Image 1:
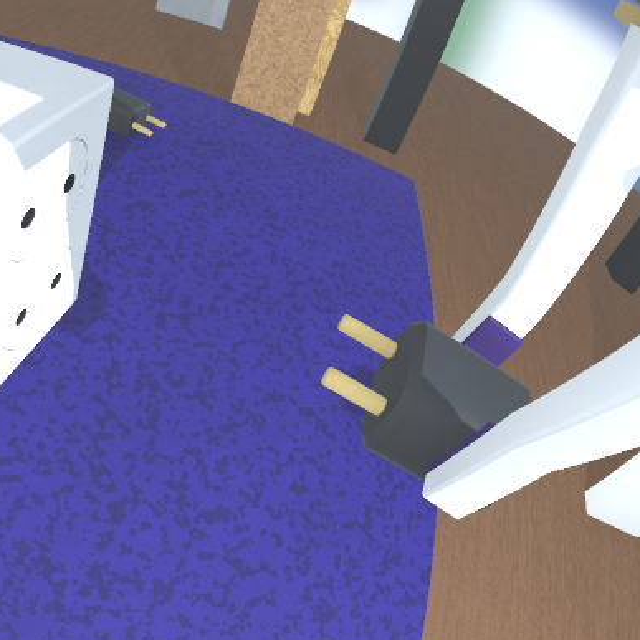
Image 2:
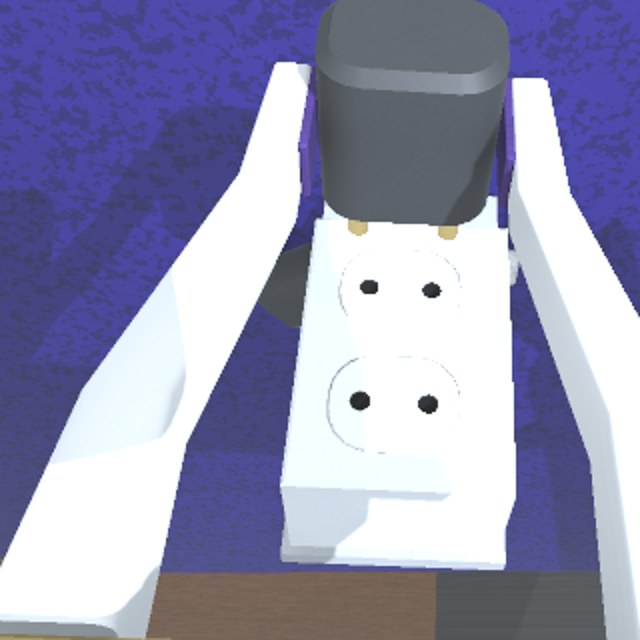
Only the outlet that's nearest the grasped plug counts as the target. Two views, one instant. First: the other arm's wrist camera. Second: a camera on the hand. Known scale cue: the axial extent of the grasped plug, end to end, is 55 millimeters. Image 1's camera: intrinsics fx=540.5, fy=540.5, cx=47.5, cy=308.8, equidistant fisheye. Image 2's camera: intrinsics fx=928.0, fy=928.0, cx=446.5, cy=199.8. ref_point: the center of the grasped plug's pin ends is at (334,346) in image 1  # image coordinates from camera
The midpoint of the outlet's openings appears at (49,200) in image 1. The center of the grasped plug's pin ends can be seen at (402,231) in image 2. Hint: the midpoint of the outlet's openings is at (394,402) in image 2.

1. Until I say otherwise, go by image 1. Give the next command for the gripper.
It's lined up and straight, so slide it straight in.
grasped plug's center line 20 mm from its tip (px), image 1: (402,386)
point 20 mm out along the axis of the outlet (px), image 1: (117,233)
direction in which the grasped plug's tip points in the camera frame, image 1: [-0.83, -0.47, 0.31]
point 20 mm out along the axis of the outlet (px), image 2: (396,367)
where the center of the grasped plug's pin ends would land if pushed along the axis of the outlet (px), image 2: (393,402)
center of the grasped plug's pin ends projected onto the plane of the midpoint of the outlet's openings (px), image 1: (50,199)
